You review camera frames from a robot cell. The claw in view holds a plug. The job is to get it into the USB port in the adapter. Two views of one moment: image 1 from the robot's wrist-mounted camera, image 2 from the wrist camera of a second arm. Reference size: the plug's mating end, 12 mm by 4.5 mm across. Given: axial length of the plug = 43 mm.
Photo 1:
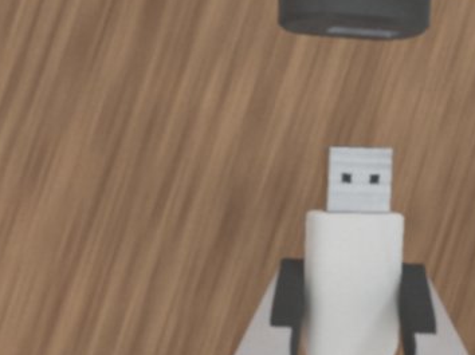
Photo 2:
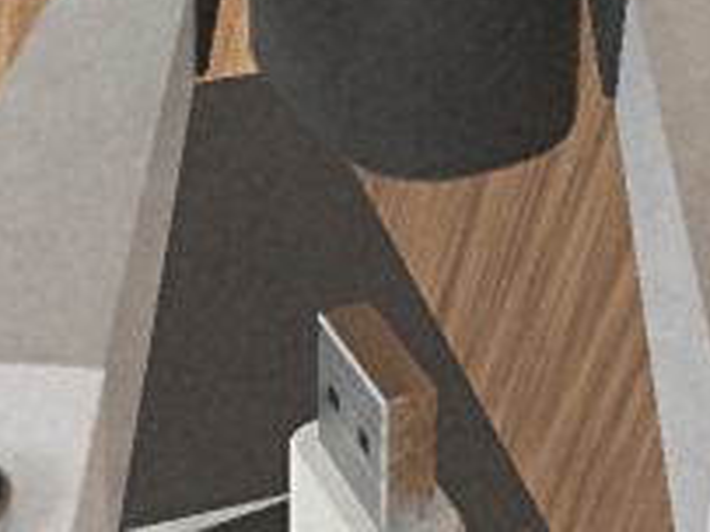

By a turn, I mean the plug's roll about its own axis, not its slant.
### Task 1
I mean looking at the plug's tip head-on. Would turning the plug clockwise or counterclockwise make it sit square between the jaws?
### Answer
Clockwise

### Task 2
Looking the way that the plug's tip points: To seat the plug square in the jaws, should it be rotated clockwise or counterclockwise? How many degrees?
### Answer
17.4° counterclockwise
